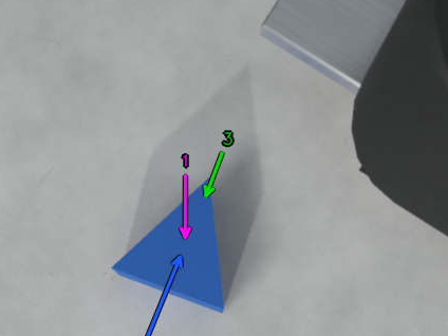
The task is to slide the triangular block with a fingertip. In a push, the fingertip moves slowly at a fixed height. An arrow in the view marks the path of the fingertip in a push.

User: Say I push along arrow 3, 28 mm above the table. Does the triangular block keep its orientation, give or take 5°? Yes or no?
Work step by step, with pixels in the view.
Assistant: The push goes from (222, 153) to (206, 195).
In the view, it goes mostly down.
The center of mass is at (182, 255).
The push's line passes through the center of mass.
Pushing down, through the center of mass, slides it with almost no turn.
Answer: Yes
